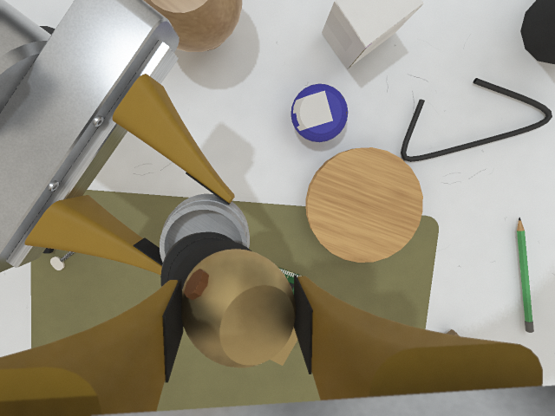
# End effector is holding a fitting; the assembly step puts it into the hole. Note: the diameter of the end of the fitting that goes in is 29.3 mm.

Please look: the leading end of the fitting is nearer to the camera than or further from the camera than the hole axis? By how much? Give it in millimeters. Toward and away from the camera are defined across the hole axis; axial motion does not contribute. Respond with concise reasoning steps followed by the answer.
Tip at (199, 268), hole at (203, 247)
Gap along the axis ≈ 15.8 mm
Pushed straight in, it lands at (202, 256)
Its miss has a component of 8.6 px further from the camera
Scale that way ≈ 2.23 px/mm
Offset = 8.6 / 2.23 = 3.9 mm
Final answer: further, 3.9 mm
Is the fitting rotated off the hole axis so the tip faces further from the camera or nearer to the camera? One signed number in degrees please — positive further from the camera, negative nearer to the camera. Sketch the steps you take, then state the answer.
Tip at (199, 268)
50 mm back along its center line: (249, 316)
If it were straight, that would be at (179, 334)
The difference has a component of 27.3 px nearer to the camera
At about 3.56 px/mm, that's 27.3 / 3.56 = 7.7 mm
Its back end leans asin(7.7 / 50) = 9° that way, so its tip points further from the camera
Final answer: 9
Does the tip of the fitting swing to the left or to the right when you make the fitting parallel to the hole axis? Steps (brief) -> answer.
Tip at (199, 268)
50 mm back along its center line: (249, 316)
If it were straight, that would be at (179, 334)
The difference has a component of 63.1 px to the right
At about 3.78 px/mm, that's 63.1 / 3.78 = 16.7 mm
Its back end leans asin(16.7 / 50) = 20° that way, so its tip points to the left
Final answer: right
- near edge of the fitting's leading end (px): (207, 234)
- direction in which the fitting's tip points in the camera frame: [-0.46, -0.11, 0.88]
